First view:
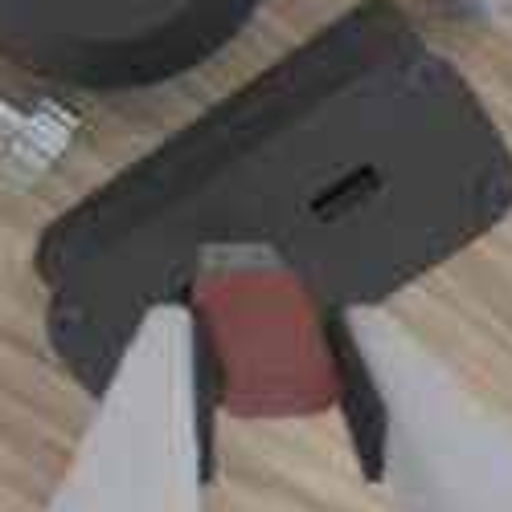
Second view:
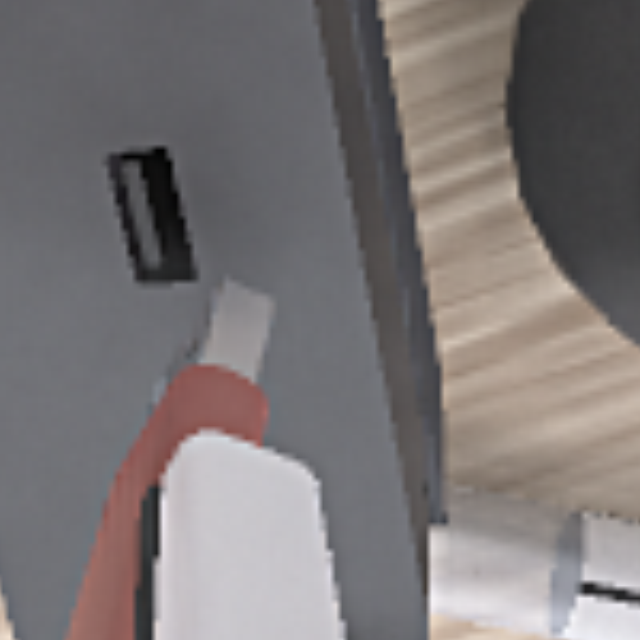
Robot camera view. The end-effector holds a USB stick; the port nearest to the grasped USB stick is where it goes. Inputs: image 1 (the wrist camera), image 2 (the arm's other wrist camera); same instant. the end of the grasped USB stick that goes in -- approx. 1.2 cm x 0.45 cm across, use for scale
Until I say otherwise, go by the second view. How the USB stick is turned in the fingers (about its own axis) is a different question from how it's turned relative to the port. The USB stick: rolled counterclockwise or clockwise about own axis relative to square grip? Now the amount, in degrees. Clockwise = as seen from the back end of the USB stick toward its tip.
0°

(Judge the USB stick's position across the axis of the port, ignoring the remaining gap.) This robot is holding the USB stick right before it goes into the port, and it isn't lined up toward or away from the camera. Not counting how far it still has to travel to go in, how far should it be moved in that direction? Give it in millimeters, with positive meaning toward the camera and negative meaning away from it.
+6.0 mm

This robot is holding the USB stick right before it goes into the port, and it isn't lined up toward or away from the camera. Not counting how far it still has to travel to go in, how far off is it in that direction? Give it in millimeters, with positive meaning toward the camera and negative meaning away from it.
-6.0 mm

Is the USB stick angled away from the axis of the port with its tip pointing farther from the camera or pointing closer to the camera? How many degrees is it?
closer, 1°

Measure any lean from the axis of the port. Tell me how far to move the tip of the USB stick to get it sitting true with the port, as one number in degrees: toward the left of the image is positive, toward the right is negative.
5°

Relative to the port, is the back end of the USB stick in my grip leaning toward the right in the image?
No

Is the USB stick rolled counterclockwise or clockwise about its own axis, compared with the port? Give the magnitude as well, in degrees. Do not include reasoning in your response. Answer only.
clockwise, 36°

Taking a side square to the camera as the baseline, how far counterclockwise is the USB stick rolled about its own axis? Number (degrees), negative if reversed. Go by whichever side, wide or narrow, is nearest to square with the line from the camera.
-14

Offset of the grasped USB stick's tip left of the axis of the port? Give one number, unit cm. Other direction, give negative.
-0.60

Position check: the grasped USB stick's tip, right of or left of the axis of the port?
right

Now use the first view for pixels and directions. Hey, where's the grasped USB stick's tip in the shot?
(234, 255)

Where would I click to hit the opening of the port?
(209, 285)

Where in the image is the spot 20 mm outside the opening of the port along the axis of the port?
(216, 329)

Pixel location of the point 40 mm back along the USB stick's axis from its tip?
(274, 374)

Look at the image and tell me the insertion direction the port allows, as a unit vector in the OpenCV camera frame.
[-0.05, -0.35, 0.93]

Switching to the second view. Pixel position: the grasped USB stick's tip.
(216, 341)

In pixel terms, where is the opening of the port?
(152, 218)

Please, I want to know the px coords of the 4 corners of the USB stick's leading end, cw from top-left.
(222, 273), (277, 299), (209, 406), (157, 381)

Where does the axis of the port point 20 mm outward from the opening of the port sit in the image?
(128, 378)

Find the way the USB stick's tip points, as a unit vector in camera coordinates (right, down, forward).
[0.20, -0.55, 0.81]

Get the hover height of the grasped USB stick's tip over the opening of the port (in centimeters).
0.66 cm

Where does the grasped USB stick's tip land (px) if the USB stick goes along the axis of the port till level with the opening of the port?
(221, 290)

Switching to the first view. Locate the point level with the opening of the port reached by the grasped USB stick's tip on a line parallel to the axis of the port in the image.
(231, 243)

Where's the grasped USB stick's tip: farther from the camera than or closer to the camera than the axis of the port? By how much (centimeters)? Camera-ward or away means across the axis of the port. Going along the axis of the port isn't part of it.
closer, 0.67 cm

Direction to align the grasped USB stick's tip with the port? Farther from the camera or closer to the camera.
farther
